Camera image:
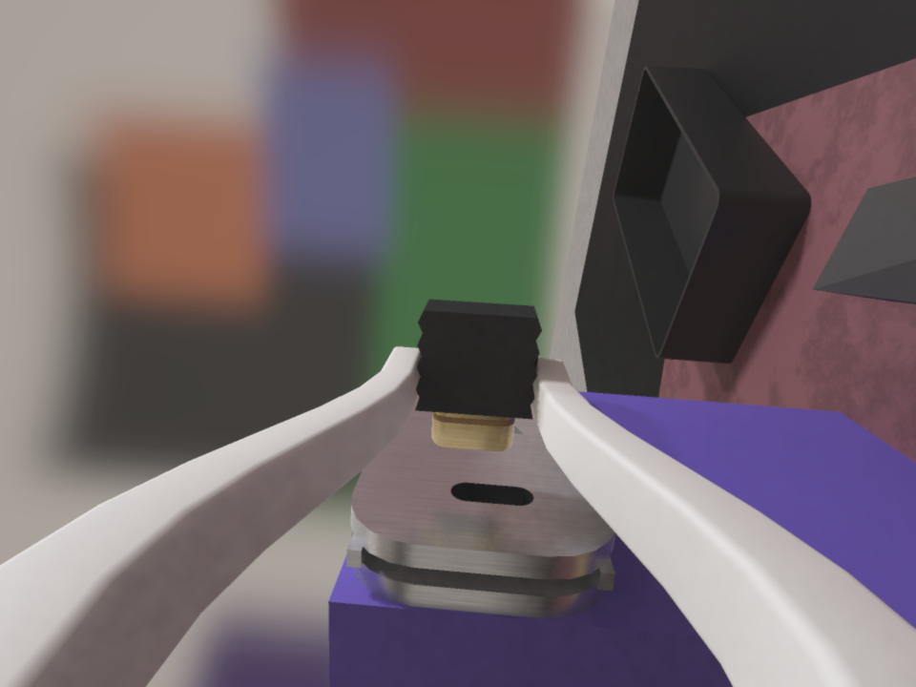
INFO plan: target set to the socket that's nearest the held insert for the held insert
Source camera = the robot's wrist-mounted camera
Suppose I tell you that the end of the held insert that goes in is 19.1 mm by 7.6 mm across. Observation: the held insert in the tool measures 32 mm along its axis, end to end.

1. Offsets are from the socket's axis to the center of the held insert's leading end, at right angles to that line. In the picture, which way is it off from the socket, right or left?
left
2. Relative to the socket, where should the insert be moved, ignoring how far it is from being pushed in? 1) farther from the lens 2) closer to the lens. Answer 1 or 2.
2
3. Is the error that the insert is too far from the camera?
Yes
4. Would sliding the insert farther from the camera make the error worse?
Yes
